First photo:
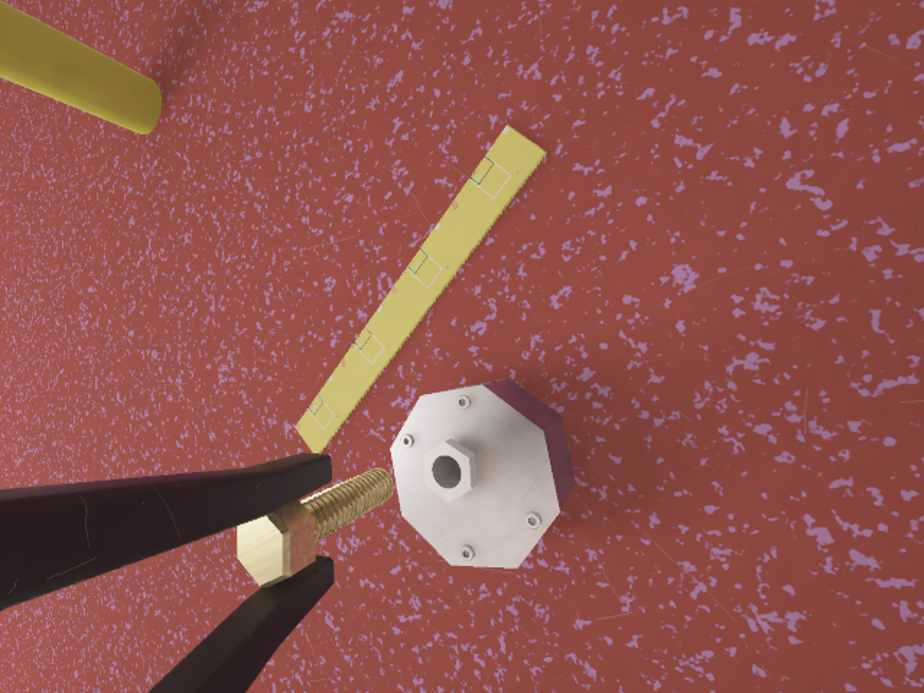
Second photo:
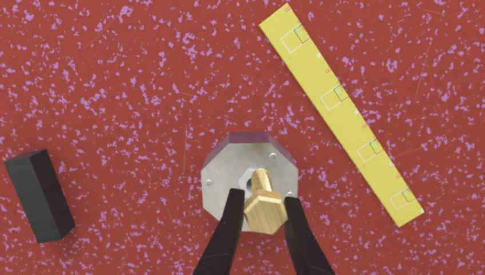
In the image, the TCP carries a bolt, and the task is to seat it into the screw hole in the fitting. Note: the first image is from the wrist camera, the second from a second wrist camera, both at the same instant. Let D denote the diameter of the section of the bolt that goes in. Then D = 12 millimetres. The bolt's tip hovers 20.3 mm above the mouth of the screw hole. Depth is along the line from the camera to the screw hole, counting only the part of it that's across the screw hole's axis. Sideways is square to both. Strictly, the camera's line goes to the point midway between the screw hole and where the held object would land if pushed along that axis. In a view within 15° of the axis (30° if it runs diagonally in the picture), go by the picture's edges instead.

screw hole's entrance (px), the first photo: (446, 471)
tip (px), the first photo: (380, 484)
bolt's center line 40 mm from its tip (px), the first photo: (282, 534)
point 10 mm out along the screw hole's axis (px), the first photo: (433, 480)
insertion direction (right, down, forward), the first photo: [0.44, 0.00, 0.90]
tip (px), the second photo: (260, 177)
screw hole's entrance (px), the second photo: (255, 185)
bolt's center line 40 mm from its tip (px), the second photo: (265, 210)
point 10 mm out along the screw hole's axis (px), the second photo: (255, 191)
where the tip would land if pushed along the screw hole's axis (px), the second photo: (259, 165)
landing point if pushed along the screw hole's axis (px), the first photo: (413, 467)
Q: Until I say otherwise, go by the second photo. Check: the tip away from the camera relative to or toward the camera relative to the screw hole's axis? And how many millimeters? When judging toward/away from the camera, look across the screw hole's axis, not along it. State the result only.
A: toward, 14.5 mm
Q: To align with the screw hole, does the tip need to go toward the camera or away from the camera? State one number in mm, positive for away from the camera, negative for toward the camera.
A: 14.5
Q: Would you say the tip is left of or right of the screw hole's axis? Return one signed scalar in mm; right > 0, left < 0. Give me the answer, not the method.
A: 4.0
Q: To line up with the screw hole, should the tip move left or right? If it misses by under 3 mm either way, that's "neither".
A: left
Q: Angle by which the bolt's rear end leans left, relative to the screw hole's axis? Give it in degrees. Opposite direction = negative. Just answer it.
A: 0
